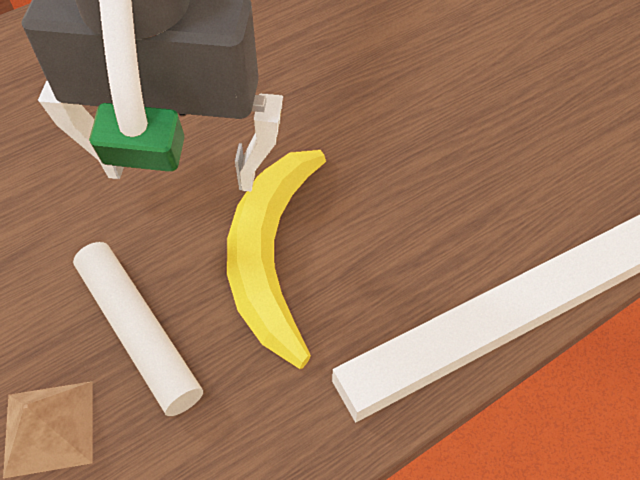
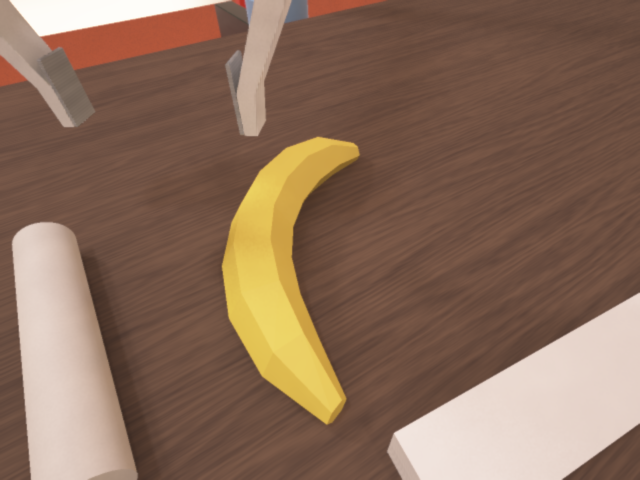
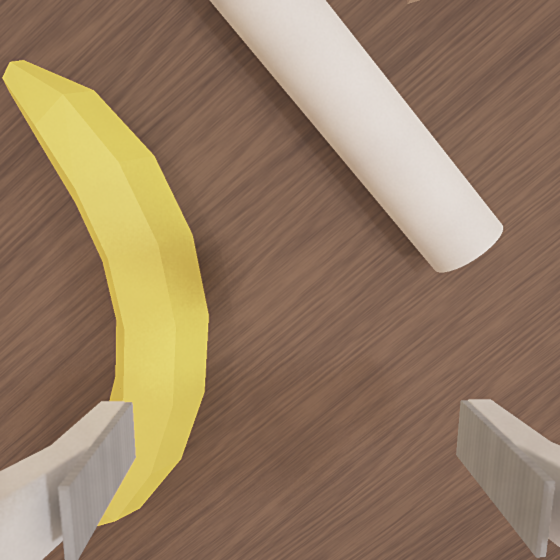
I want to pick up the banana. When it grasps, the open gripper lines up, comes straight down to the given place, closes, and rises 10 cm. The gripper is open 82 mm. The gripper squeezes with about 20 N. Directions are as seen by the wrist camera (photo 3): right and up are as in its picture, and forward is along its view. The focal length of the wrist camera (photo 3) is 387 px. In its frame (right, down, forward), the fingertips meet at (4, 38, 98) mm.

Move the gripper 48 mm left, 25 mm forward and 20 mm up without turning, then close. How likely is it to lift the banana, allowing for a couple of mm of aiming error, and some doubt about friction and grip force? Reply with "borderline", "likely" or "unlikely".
unlikely

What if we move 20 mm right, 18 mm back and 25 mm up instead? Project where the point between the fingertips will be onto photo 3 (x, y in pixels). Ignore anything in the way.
(399, 339)
